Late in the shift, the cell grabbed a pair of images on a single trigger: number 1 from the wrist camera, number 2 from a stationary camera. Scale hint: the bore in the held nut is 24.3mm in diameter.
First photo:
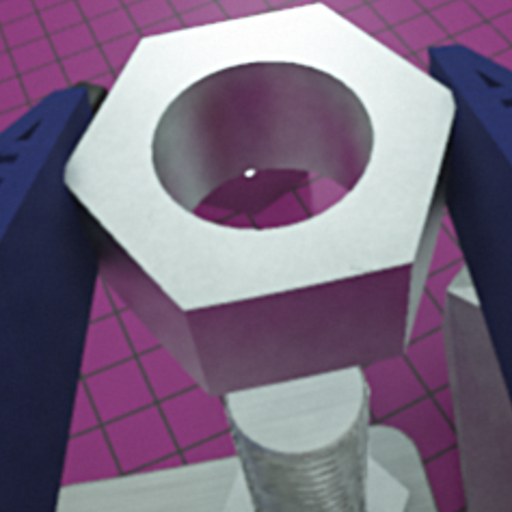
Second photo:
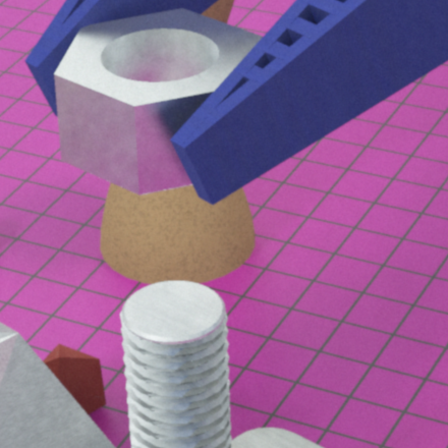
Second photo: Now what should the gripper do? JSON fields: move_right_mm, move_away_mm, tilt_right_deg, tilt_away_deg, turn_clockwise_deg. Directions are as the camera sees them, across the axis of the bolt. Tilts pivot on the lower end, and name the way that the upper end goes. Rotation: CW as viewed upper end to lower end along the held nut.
{"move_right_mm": 0.0, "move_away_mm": 0.0, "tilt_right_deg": -1, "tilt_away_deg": -1, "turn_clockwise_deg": 0}
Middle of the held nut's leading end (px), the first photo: (275, 243)
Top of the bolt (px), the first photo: (295, 391)
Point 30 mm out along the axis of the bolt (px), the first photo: (282, 296)
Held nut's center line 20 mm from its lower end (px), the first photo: (262, 140)
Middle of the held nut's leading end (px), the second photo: (163, 142)
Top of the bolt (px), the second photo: (173, 308)
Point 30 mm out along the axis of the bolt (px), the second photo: (166, 193)
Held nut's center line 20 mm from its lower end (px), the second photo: (159, 56)
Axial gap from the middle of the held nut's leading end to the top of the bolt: 42.7 mm
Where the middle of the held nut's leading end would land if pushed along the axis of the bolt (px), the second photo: (173, 308)
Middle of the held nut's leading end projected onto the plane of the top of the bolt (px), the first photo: (295, 391)
